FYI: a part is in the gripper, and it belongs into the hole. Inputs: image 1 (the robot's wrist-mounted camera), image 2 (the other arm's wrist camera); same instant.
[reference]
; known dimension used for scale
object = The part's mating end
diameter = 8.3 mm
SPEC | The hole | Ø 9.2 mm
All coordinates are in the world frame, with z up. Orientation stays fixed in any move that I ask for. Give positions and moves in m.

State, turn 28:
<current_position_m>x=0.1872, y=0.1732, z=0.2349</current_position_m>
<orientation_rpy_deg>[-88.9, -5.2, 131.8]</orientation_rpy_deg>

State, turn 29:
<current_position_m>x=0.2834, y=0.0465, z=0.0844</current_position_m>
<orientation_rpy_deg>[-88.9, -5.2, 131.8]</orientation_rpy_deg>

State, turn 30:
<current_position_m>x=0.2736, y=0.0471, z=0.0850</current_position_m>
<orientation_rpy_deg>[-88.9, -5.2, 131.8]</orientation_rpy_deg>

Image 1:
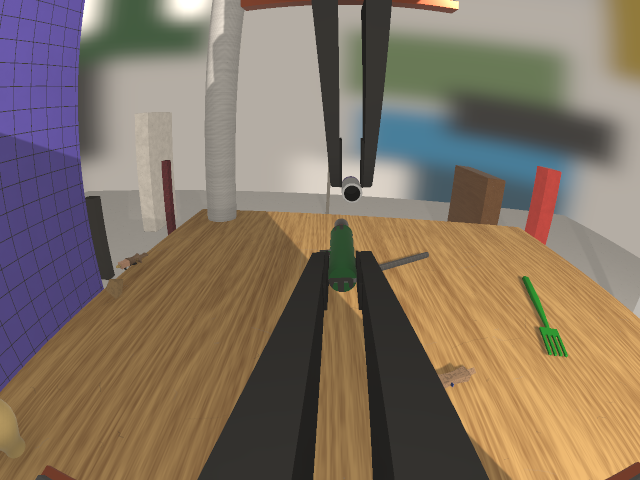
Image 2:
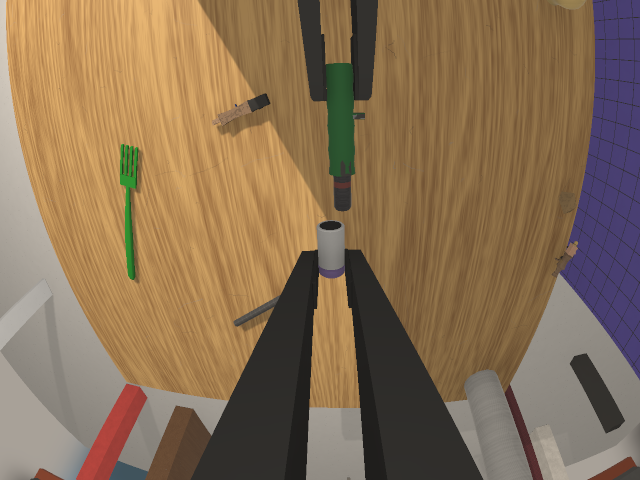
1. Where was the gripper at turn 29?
x=0.2834, y=0.0465, z=0.0844
